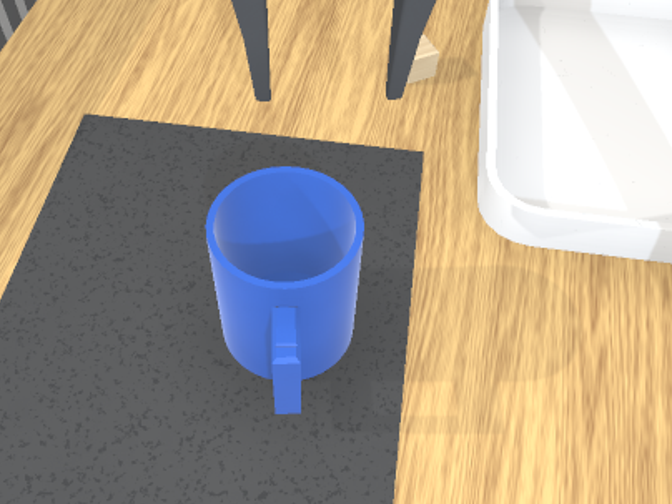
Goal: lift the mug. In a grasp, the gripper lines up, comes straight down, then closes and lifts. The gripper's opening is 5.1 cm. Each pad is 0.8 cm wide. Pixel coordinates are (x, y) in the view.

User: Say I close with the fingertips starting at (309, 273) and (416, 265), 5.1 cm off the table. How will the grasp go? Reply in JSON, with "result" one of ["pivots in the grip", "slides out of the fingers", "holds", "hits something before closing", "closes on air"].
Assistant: {"result": "holds"}
